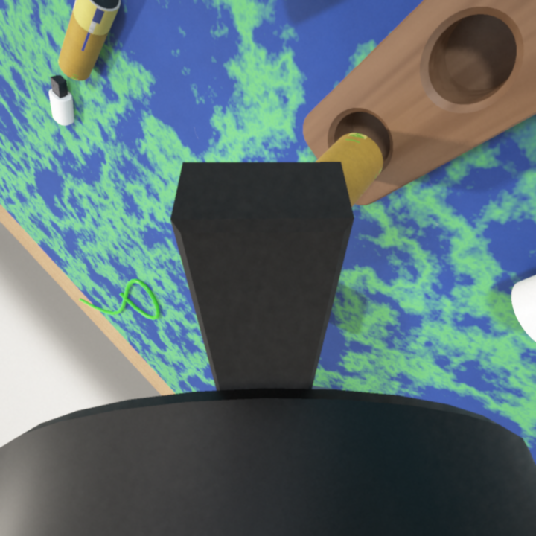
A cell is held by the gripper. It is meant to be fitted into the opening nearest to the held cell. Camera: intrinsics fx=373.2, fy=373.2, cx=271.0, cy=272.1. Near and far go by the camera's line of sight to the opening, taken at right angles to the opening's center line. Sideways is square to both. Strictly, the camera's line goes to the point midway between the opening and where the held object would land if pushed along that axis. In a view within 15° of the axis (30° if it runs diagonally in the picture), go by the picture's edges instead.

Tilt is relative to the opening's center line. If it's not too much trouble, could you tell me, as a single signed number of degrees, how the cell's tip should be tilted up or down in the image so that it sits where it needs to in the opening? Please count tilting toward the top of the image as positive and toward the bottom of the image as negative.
-4.3°

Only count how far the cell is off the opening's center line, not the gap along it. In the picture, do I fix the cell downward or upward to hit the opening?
Fix it upward in the picture.

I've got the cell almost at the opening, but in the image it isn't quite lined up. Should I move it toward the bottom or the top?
top

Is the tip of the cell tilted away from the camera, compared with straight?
No

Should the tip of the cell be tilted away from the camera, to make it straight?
Yes

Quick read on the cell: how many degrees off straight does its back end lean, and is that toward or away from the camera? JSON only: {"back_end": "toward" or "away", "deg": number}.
{"back_end": "away", "deg": 2.8}
